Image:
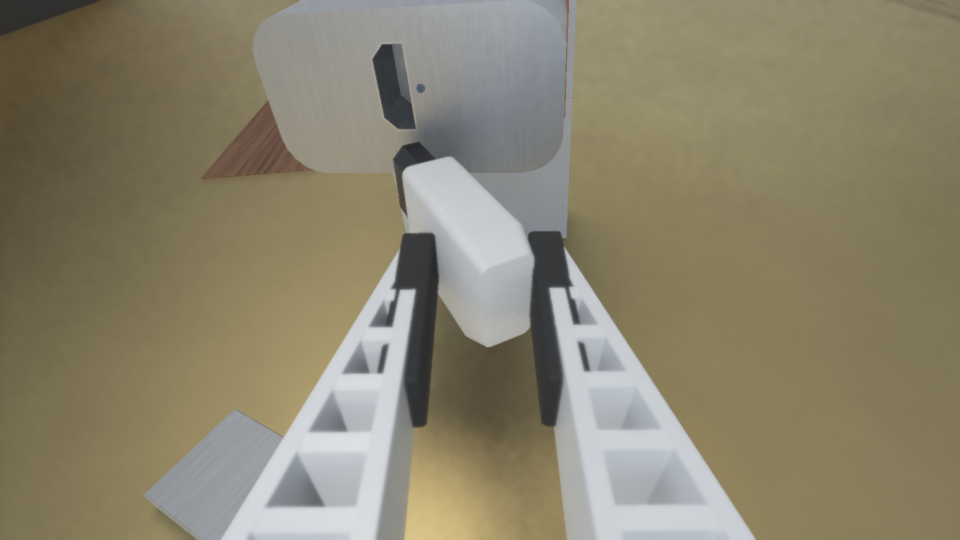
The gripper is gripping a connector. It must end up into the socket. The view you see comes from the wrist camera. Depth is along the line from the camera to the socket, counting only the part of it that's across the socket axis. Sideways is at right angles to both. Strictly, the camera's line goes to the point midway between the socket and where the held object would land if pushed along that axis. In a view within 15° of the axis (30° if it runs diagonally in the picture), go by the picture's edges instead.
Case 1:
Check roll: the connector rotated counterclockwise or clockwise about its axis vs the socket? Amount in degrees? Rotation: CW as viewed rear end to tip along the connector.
3° clockwise

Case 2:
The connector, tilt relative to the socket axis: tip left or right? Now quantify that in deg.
28° left

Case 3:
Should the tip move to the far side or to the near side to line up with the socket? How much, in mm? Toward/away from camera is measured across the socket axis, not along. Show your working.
Tip at (409, 180), socket at (393, 89)
Gap along the axis ≈ 5.8 mm
Pushed straight in, it lands at (415, 169)
Its miss has a component of 54.9 px to the far side
Scale that way ≈ 3.51 px/mm
Offset = 54.9 / 3.51 = 15.6 mm
So: 15.6 mm to the near side

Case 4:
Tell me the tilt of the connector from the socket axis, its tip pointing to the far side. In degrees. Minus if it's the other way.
22
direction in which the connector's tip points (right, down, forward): [-0.44, -0.56, 0.70]
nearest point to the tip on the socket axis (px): (386, 98)
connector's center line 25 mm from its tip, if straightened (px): (380, 237)
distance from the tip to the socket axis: 21.3 mm
